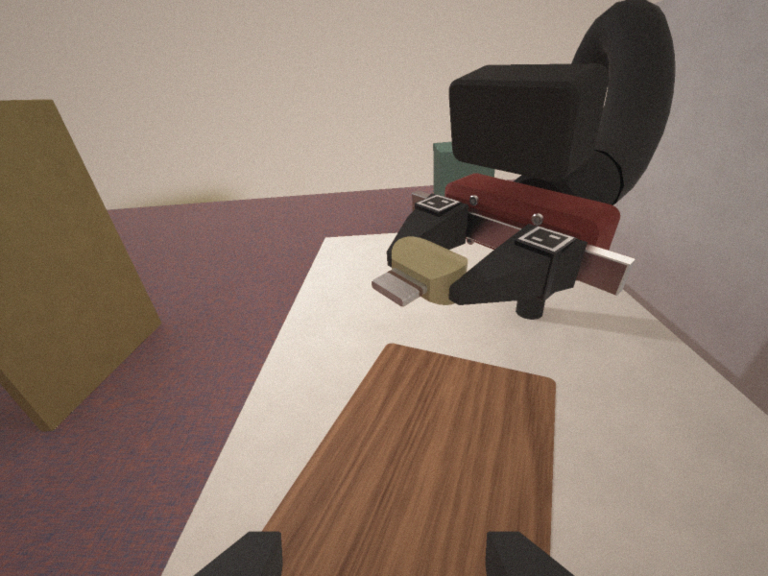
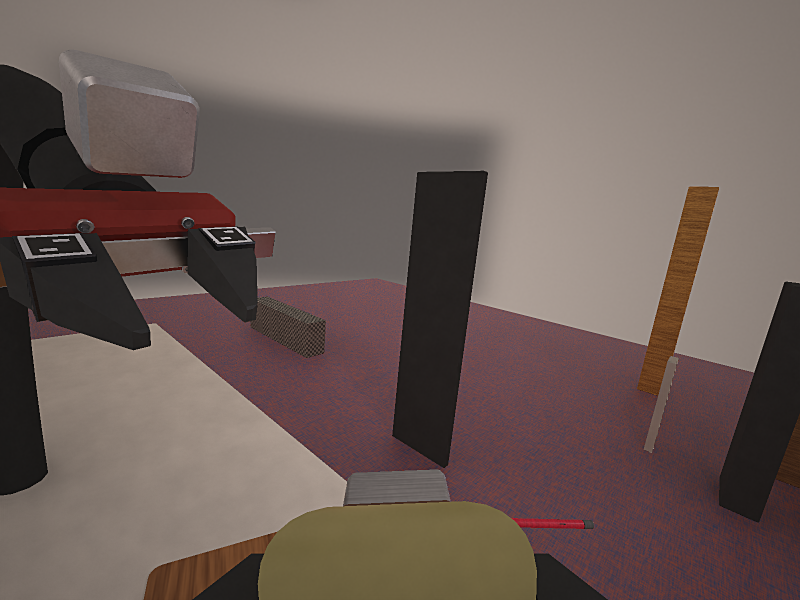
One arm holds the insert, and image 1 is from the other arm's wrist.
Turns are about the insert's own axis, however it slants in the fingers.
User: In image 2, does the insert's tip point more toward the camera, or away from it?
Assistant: away
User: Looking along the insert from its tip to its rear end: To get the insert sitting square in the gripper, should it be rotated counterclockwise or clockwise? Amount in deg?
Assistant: counterclockwise, 1 degree
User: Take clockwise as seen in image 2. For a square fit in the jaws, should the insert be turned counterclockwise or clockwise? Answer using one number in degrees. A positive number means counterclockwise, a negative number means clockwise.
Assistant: -1
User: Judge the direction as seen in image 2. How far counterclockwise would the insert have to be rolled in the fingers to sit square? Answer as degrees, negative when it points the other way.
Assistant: -1
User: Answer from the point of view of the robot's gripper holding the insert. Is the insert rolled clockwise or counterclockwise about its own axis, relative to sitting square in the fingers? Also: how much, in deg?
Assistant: counterclockwise, 1 degree
